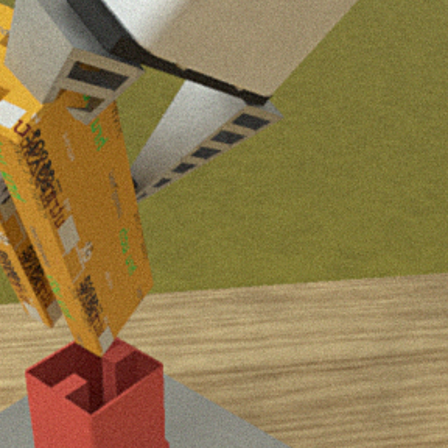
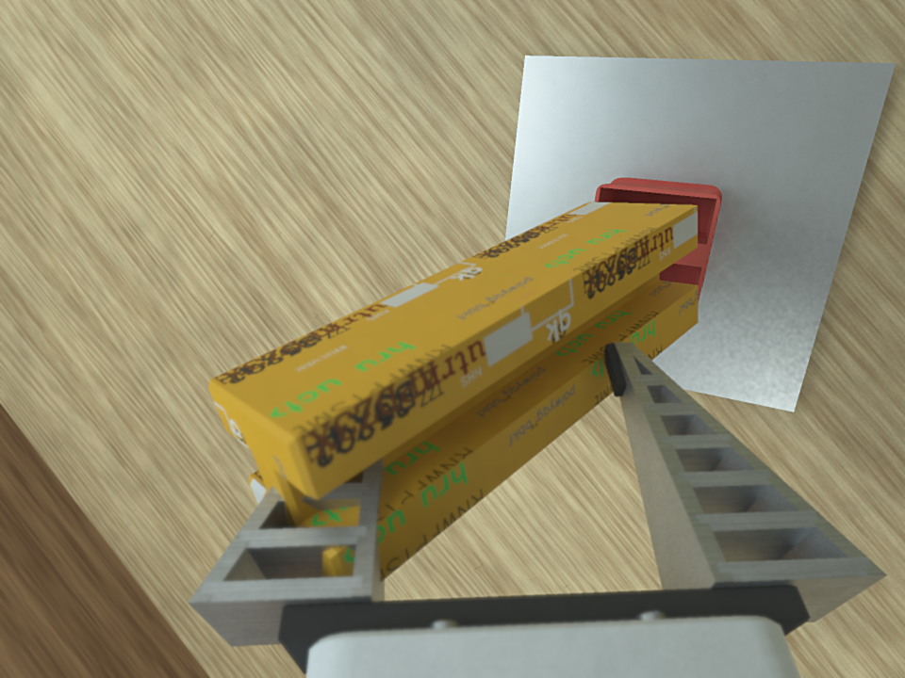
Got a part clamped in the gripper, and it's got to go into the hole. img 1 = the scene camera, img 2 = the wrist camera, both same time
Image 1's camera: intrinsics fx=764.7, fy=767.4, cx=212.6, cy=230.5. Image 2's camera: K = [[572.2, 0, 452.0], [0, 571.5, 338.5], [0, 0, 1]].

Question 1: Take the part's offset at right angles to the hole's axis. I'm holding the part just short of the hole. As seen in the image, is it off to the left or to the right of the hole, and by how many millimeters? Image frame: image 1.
To the right, 1 mm

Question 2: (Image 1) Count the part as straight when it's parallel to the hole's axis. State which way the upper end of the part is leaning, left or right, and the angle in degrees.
Left, 7 degrees

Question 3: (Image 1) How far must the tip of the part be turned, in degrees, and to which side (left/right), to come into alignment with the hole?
7 degrees, left

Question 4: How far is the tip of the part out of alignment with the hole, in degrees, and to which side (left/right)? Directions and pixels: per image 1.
7 degrees, right

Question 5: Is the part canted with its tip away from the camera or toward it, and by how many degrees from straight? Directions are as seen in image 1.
Tip away from the camera, 28°

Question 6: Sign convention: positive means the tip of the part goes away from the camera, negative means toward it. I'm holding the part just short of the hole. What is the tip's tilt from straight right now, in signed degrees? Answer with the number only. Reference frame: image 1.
28

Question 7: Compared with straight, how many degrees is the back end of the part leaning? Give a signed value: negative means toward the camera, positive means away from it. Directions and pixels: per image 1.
-28°

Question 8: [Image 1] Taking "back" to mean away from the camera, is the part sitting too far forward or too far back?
too far back

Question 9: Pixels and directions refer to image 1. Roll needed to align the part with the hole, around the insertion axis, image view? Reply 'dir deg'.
cw 9

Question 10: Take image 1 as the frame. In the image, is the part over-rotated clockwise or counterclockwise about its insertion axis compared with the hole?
counterclockwise
